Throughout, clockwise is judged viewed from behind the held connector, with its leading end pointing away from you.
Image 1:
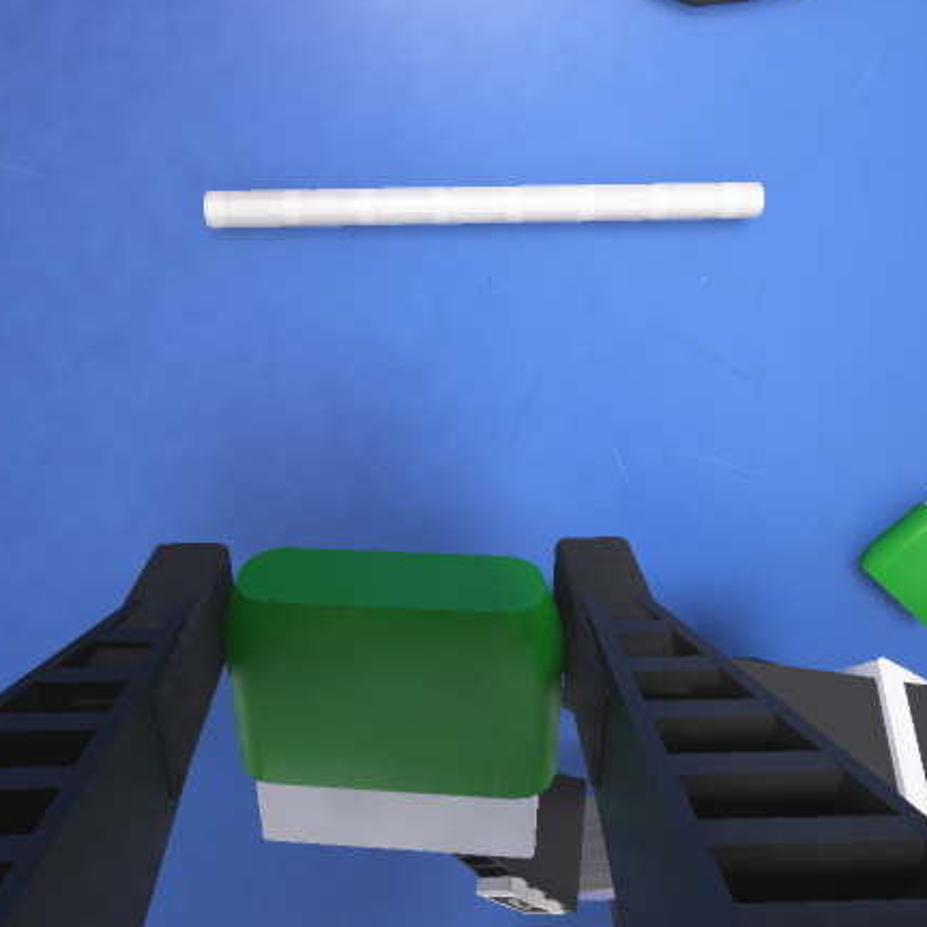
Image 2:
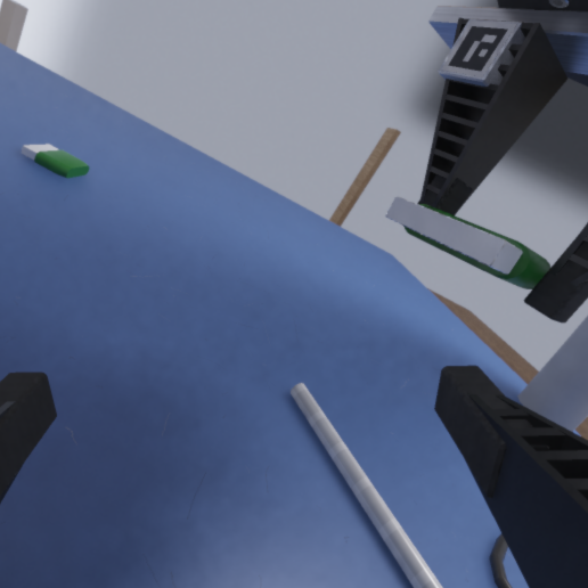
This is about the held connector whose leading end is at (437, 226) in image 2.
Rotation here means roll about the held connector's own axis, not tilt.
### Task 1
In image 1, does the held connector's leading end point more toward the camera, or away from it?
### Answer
Away

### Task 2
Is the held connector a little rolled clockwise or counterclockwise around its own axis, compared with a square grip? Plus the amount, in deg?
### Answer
Clockwise, 5°
